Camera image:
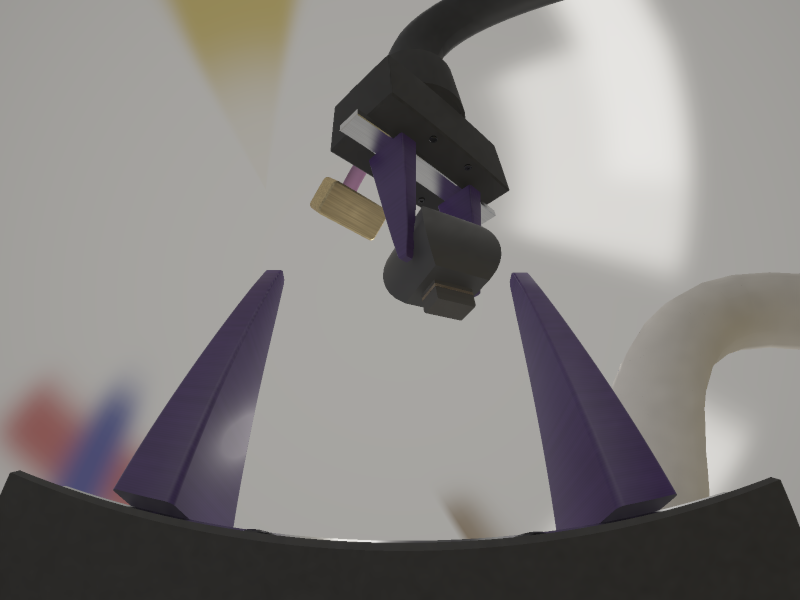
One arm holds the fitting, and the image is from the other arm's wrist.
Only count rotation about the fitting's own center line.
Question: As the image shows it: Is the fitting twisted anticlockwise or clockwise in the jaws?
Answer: Anticlockwise
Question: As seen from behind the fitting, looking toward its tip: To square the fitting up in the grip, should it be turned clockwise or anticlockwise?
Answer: Anticlockwise
